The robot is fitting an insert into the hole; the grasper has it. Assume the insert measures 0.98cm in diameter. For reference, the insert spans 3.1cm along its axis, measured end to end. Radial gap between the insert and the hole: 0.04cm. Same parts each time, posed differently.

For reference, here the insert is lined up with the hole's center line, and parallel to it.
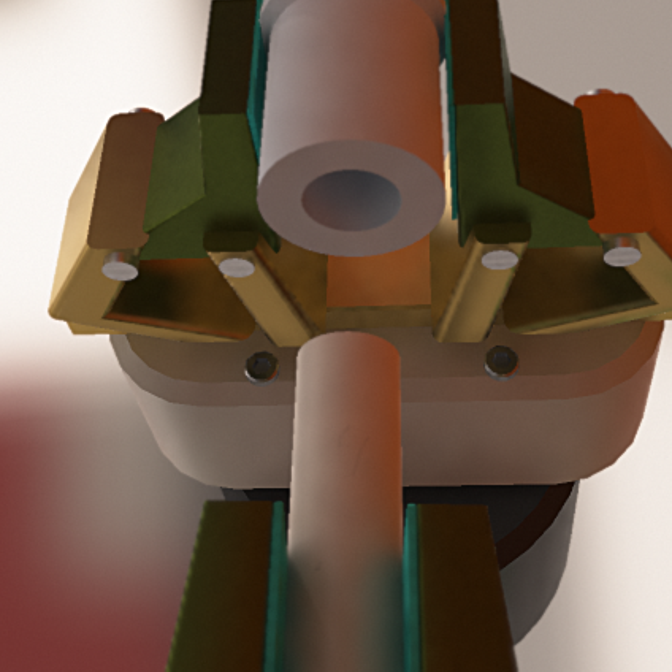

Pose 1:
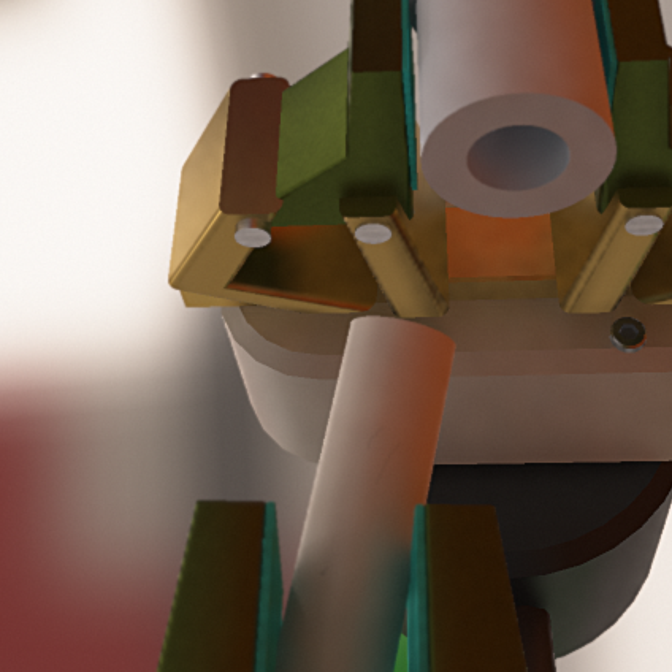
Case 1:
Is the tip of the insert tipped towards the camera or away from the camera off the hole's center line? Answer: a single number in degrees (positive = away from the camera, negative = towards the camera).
-15
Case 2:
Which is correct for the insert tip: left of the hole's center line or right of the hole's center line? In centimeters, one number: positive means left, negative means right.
1.2
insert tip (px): [403, 335]
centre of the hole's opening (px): [518, 158]

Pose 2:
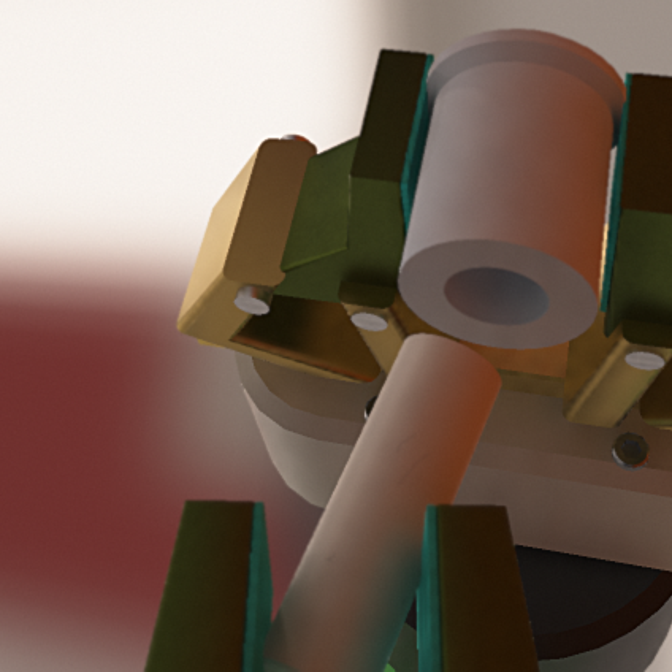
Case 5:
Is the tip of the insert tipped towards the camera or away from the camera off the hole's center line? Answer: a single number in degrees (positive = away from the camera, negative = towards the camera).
-3
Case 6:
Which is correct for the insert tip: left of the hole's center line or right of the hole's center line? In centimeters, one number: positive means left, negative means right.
0.3
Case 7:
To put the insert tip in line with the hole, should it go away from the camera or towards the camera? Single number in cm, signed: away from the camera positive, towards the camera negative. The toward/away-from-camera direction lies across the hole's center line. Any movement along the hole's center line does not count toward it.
0.4
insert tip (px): [452, 364]
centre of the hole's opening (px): [496, 297]

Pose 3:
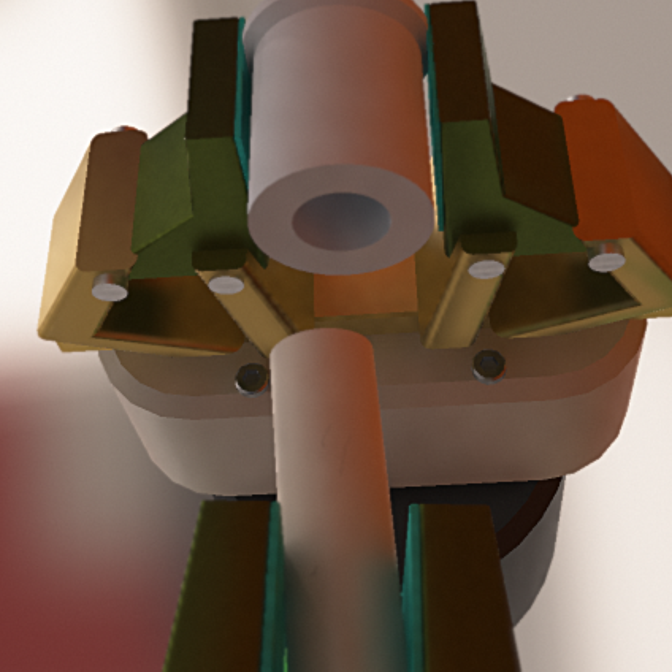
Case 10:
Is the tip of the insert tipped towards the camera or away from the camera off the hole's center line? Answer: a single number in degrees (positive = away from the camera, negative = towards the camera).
-2
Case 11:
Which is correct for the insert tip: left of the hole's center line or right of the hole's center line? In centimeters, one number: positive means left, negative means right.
0.2
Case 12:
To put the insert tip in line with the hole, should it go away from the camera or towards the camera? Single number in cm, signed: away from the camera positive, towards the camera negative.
0.4
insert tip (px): [321, 354]
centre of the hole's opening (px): [341, 222]
